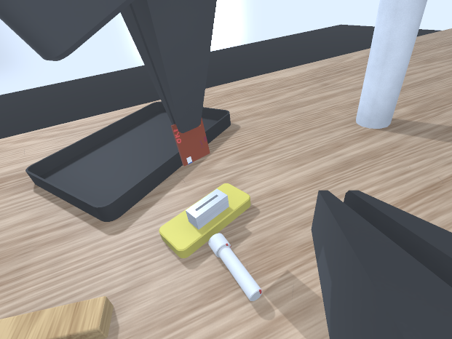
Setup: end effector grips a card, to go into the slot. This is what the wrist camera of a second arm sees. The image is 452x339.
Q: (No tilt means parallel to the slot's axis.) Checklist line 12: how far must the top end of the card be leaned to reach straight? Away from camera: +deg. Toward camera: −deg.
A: -5°
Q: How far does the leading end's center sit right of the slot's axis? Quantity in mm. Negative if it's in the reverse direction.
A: -1
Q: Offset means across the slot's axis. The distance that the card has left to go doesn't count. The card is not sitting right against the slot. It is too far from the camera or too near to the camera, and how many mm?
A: Too far from the camera, by 4 mm.
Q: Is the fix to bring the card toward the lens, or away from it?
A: Toward the lens, 4 mm.
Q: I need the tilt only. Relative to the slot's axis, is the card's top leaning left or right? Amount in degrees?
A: left, 3°
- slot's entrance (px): (206, 202)
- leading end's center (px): (196, 159)
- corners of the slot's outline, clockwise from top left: (194, 209), (216, 194), (218, 195), (196, 211)
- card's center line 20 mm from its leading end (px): (190, 135)
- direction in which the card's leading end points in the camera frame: [0.18, 0.84, 0.52]
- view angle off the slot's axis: 48°
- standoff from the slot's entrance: 42 mm
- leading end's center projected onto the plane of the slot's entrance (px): (205, 199)
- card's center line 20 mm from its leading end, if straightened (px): (192, 136)
